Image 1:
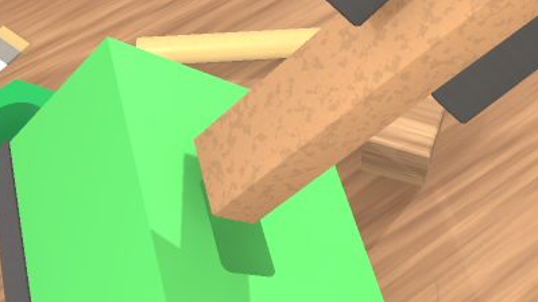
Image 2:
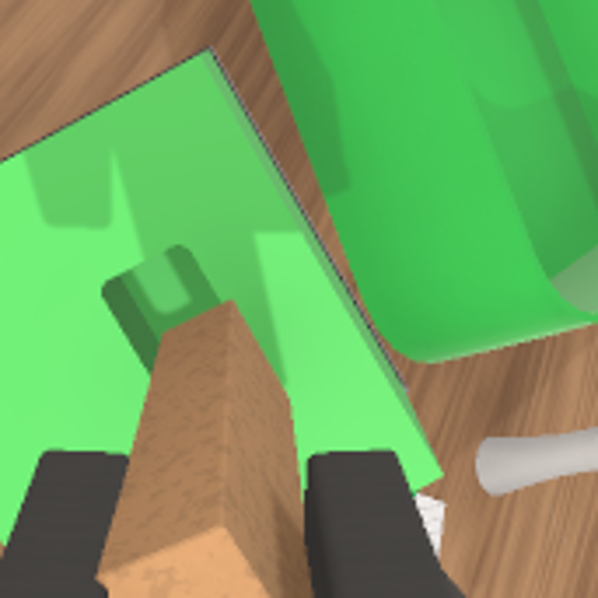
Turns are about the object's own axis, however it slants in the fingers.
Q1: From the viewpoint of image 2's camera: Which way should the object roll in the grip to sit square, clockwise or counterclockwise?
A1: Clockwise
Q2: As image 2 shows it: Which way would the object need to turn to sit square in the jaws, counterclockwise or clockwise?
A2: Clockwise
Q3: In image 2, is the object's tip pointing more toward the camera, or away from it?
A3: Away
